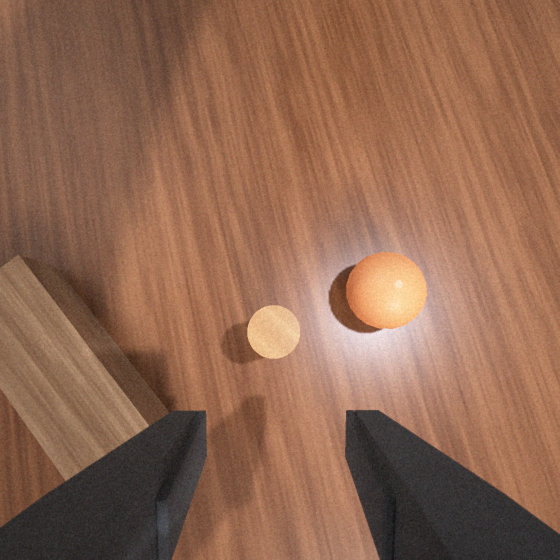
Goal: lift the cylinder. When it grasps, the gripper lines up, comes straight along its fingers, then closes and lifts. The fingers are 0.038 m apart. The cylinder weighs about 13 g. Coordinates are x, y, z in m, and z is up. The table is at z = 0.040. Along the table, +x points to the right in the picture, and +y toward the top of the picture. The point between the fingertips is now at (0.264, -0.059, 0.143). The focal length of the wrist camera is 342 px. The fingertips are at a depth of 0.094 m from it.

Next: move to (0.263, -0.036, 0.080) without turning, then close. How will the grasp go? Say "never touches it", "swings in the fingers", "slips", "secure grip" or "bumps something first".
secure grip

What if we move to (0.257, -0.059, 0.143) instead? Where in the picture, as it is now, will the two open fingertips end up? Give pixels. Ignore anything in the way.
(178, 433) and (317, 433)

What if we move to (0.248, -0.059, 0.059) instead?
(208, 391) and (282, 391)
